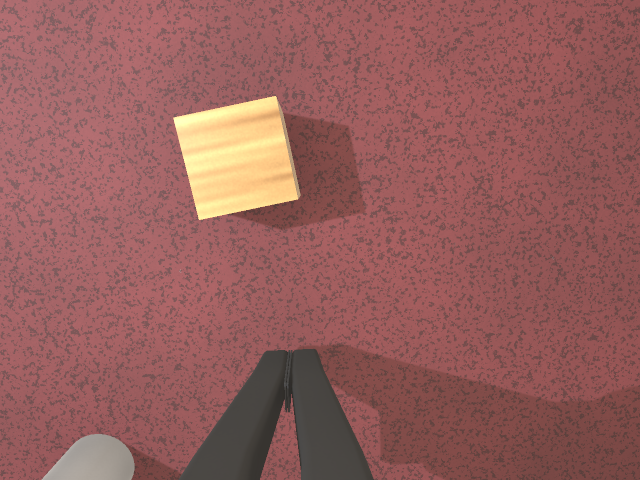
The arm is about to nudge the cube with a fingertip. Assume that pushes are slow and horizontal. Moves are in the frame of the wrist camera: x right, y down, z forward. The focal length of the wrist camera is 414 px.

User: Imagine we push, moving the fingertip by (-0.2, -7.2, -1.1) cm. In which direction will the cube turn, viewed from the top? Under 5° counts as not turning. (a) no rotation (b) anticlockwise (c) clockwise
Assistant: b

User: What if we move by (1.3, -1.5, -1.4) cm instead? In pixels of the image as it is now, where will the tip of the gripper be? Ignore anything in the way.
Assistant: (326, 330)

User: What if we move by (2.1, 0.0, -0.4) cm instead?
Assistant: (347, 365)

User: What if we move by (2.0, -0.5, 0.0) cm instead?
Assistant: (345, 349)
